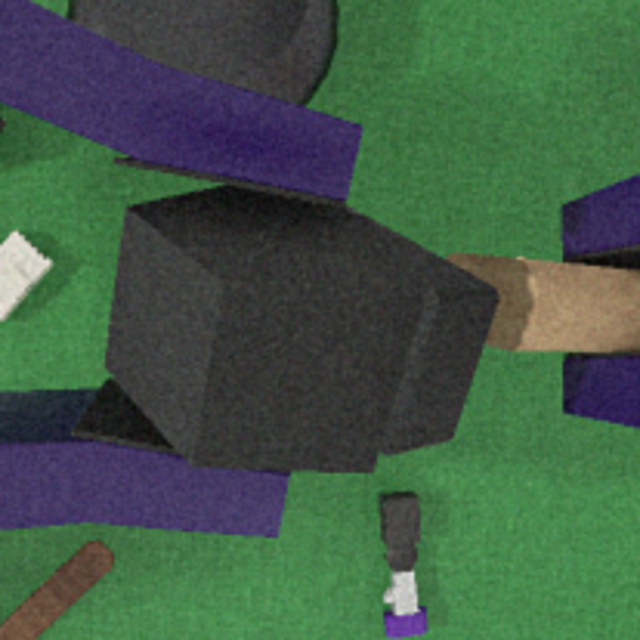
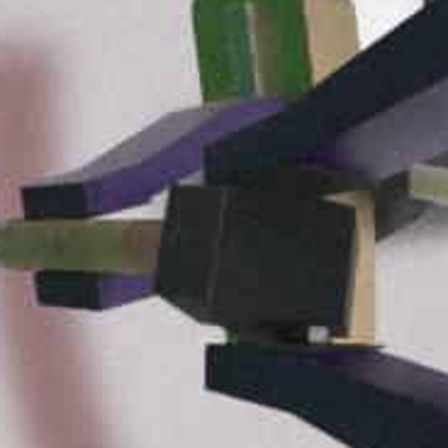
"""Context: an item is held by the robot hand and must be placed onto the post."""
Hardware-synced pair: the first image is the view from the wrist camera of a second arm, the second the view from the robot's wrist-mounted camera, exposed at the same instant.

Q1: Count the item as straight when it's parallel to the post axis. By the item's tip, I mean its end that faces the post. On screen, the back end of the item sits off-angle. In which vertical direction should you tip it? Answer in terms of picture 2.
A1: Up
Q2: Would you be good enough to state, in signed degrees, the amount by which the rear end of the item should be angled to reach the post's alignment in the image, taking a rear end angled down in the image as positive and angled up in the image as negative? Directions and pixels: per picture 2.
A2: -2°
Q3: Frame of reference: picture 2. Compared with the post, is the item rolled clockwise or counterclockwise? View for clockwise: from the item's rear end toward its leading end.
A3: Clockwise
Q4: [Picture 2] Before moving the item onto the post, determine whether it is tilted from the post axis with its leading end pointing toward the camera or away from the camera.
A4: Toward
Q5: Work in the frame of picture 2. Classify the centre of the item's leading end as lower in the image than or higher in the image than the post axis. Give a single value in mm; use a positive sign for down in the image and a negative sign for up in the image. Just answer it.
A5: 2.9
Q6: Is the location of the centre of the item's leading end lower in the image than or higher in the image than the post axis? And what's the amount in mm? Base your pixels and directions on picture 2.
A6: Lower, 2.9 mm
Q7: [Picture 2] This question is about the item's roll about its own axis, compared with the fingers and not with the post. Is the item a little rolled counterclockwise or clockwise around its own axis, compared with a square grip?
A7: Clockwise
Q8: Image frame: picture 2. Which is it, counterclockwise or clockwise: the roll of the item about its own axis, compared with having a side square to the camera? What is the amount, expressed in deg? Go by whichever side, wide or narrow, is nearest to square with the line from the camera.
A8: Clockwise, 14°
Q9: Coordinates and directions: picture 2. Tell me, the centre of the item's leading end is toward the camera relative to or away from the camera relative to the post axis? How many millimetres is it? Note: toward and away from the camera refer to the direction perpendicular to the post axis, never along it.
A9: Toward, 5.1 mm
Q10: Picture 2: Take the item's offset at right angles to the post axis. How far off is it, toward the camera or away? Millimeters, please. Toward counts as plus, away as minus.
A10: +5.1 mm
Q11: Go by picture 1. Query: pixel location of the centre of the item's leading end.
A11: [385, 311]
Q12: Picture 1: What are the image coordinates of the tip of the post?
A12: [480, 299]
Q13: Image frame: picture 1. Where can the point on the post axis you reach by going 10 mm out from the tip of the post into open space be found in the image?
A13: [413, 295]
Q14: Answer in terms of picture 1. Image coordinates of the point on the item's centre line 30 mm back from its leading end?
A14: [180, 328]
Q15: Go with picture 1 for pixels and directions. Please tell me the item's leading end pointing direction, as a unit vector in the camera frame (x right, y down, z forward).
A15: [0.68, -0.11, 0.73]
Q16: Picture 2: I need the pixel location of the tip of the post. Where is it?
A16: [158, 245]
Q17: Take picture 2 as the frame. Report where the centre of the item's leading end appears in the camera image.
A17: [187, 260]
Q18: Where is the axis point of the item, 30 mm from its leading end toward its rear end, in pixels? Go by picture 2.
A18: [336, 275]
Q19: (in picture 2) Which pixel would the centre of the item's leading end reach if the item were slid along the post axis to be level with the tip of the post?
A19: [143, 258]
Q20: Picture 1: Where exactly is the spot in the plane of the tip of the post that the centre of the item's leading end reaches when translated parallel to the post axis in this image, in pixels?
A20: [457, 314]
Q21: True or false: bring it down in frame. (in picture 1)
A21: False
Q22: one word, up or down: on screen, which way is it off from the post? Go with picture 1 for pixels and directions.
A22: down
